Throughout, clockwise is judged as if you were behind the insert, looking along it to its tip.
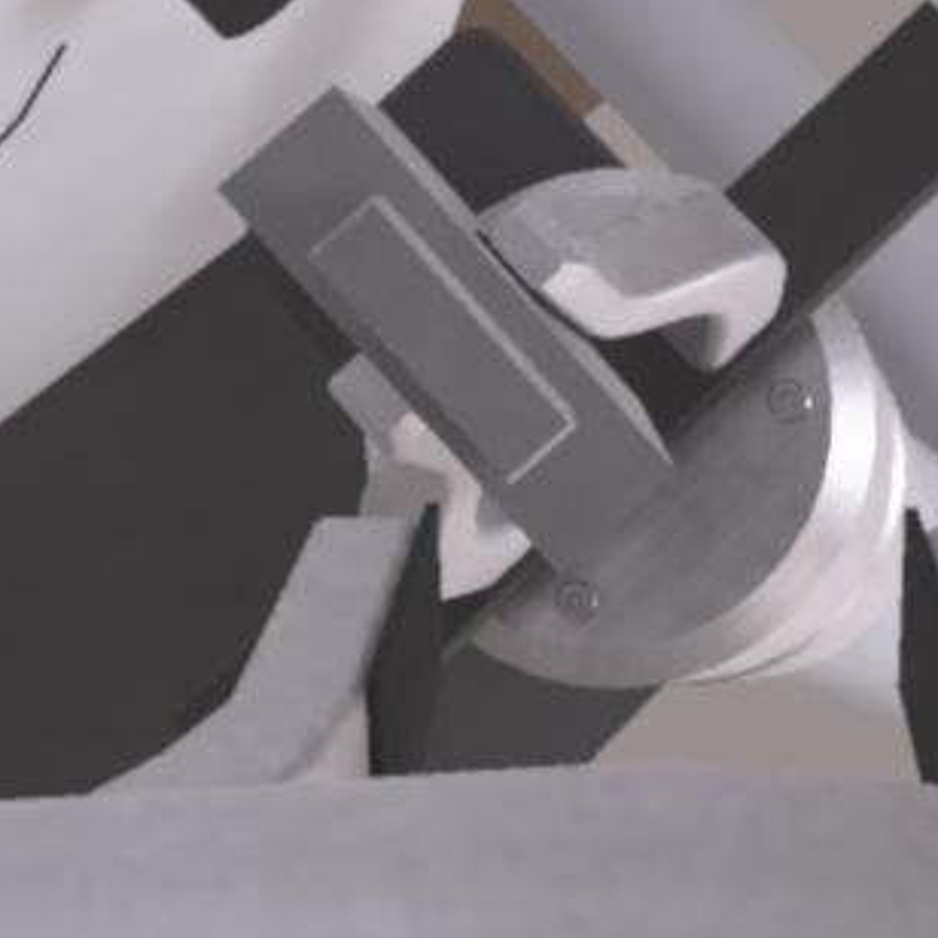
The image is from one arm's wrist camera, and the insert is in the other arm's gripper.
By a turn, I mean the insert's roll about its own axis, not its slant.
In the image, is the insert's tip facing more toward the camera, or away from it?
Toward
